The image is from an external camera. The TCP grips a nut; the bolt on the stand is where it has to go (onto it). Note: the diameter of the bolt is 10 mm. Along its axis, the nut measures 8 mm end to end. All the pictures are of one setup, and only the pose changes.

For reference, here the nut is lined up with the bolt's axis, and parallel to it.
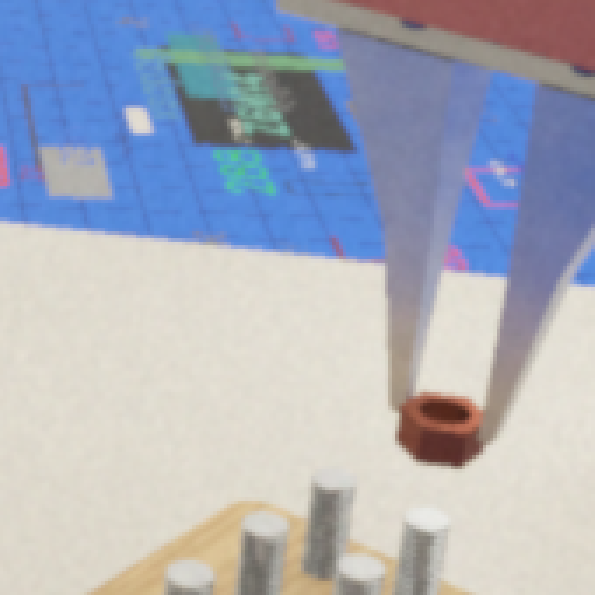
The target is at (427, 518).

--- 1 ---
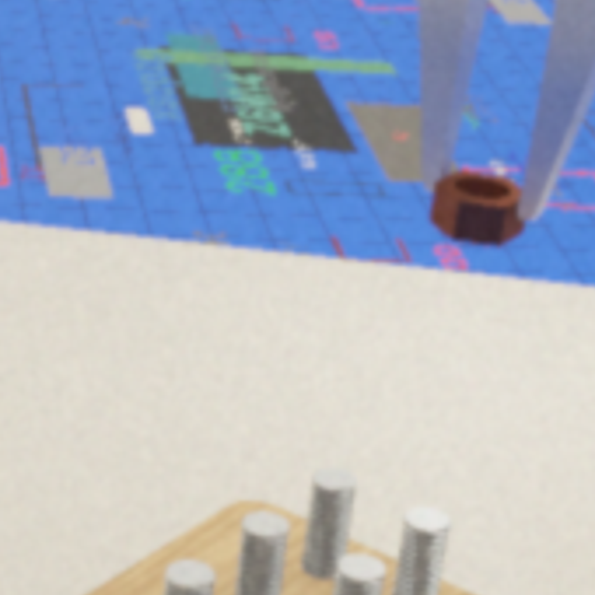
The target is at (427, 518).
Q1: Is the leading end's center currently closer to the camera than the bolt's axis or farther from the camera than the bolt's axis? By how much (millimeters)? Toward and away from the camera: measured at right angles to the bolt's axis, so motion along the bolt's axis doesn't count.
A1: 0.0 mm
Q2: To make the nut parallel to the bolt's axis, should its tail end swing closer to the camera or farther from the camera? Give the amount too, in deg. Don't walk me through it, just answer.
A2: 0°
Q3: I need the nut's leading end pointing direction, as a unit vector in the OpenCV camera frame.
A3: [-0.12, 0.86, 0.49]
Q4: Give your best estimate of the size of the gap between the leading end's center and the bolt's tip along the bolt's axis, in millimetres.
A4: 65.2

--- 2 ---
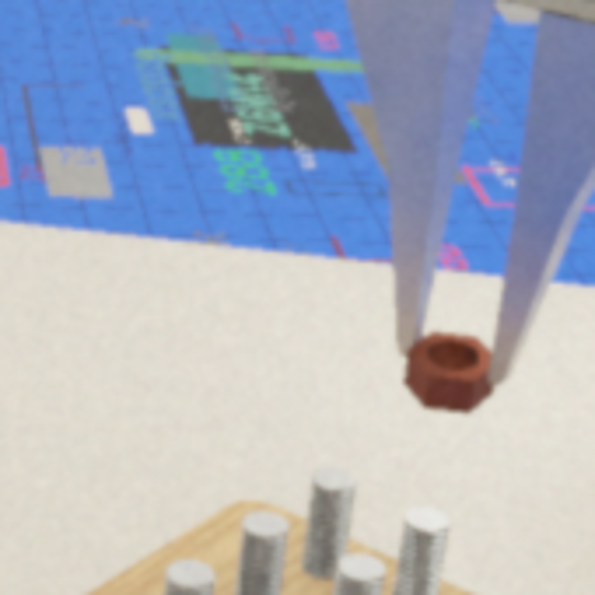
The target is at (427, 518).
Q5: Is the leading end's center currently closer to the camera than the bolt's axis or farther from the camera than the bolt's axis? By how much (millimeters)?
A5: 1.7 mm farther
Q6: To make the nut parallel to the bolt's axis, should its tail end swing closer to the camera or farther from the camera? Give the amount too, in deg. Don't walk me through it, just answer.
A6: 8° farther
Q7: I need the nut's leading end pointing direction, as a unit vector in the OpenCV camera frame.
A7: [-0.09, 0.79, 0.61]
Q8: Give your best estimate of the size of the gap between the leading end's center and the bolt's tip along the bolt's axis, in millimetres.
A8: 29.3

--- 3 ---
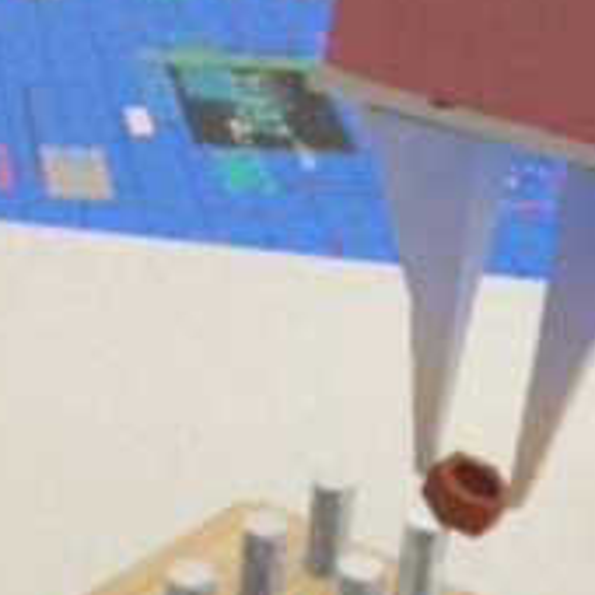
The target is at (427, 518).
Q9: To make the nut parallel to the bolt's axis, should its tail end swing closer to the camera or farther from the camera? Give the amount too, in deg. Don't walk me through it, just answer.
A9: 6° farther
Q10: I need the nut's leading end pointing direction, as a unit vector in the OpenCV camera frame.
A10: [-0.42, 0.71, 0.56]
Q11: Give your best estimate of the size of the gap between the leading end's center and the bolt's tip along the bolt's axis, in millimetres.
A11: 3.0

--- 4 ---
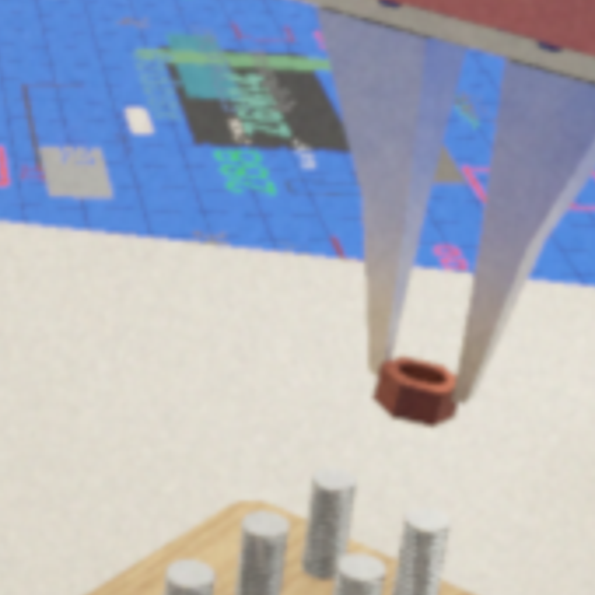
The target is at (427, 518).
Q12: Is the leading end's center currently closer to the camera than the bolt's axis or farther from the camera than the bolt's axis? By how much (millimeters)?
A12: 20.7 mm farther
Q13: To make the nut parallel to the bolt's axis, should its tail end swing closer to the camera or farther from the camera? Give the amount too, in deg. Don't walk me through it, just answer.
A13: 5° closer
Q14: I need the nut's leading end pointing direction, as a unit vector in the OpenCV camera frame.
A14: [-0.22, 0.88, 0.42]
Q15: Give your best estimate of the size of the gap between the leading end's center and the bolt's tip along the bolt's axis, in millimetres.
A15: 13.9

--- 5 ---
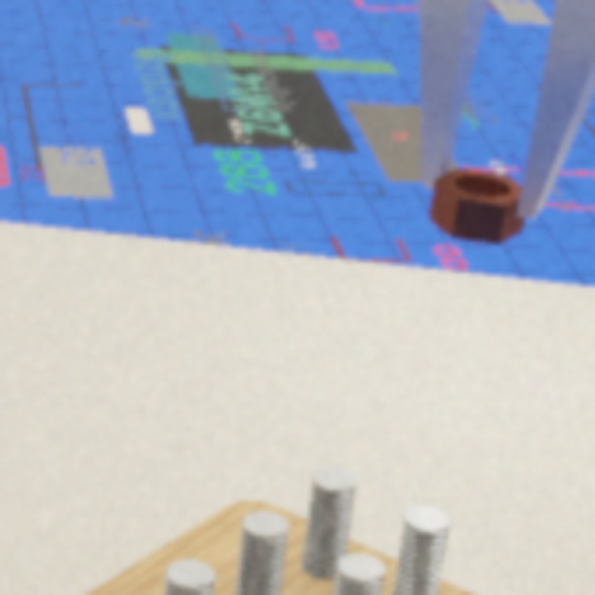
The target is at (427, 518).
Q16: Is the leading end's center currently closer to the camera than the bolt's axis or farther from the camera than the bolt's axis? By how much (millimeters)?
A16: 0.1 mm farther
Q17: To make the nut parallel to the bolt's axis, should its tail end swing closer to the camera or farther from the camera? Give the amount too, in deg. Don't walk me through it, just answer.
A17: 0°
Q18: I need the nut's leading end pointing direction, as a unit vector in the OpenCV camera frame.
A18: [-0.13, 0.86, 0.49]
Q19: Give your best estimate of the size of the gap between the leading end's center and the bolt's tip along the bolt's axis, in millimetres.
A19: 65.5

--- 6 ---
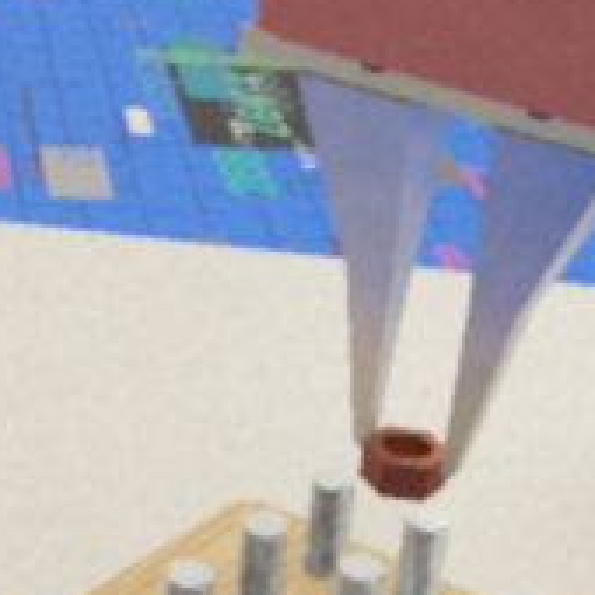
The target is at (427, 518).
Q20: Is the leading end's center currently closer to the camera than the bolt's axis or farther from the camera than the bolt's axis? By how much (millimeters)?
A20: 0.4 mm farther
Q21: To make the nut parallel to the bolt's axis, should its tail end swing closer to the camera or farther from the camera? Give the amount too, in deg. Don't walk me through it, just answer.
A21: 0°
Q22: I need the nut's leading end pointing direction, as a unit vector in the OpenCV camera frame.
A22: [-0.12, 0.86, 0.49]
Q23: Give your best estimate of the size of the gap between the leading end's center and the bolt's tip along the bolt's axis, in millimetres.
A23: 7.3

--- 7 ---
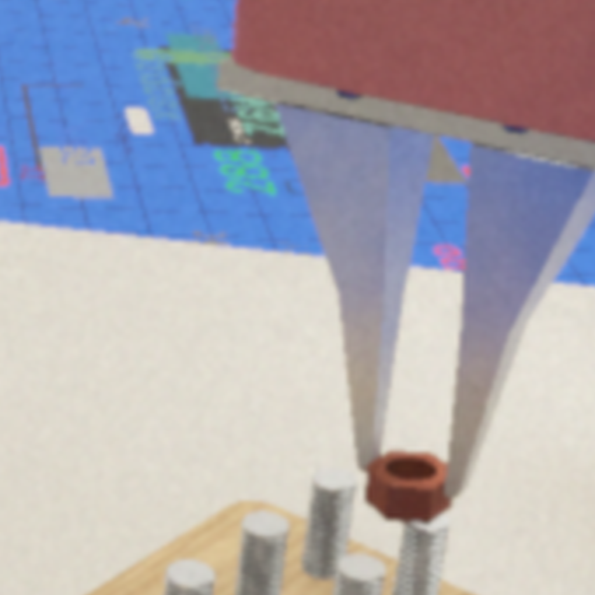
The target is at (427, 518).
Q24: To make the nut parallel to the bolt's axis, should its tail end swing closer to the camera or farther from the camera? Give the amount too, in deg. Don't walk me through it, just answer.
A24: 1° closer
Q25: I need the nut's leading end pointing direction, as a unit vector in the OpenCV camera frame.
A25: [-0.06, 0.88, 0.47]
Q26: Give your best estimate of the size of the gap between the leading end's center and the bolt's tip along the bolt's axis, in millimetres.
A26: 2.5
